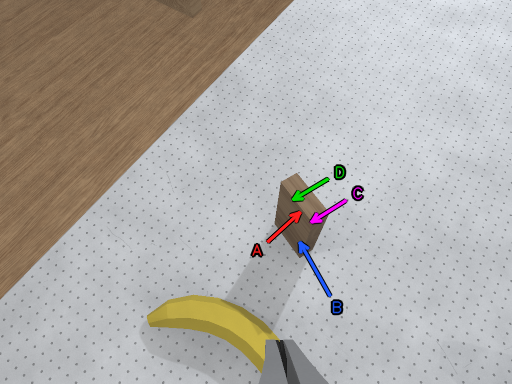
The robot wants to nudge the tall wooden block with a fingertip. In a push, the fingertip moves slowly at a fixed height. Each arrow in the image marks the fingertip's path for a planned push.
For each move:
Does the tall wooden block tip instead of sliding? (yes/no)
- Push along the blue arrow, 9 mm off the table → no
